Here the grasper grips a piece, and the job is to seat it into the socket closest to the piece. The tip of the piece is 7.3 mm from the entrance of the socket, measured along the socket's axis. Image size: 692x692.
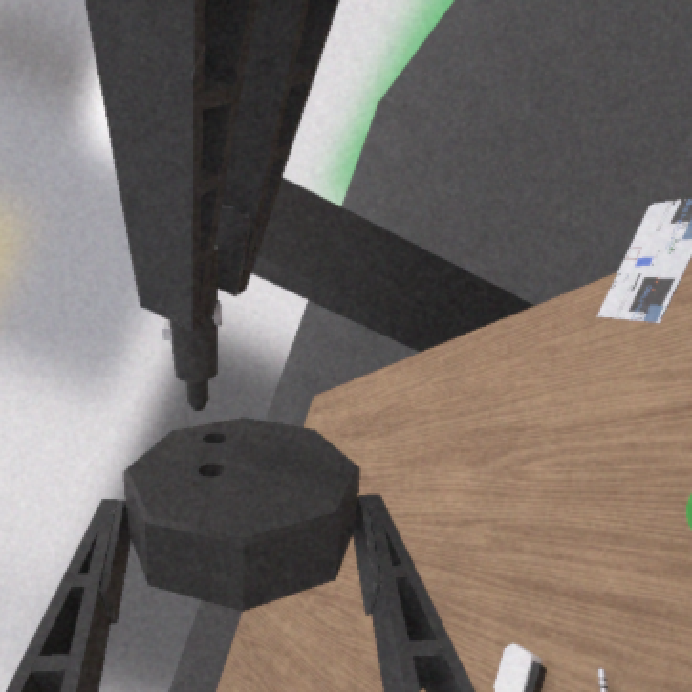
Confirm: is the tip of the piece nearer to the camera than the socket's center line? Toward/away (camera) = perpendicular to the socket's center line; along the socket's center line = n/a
No

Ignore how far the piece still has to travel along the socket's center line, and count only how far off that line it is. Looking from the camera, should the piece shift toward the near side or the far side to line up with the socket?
Near side

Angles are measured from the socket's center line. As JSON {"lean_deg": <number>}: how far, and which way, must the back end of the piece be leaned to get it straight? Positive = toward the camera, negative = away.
{"lean_deg": -5.4}

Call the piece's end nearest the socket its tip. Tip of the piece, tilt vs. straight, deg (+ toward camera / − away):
-5.4°

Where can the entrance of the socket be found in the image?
(214, 438)

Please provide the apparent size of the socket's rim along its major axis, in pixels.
24 px

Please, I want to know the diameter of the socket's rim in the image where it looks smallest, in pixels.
11 px

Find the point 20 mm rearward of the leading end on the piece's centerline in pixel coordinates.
(194, 334)

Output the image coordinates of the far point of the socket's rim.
(214, 432)

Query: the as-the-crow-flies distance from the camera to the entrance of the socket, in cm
14.8 cm

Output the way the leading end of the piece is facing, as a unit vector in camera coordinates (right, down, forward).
[-0.01, 0.92, 0.39]

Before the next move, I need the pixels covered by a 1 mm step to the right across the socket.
4.0

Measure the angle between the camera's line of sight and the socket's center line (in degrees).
63.0 degrees

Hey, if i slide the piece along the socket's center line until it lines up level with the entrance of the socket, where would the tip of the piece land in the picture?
(199, 434)
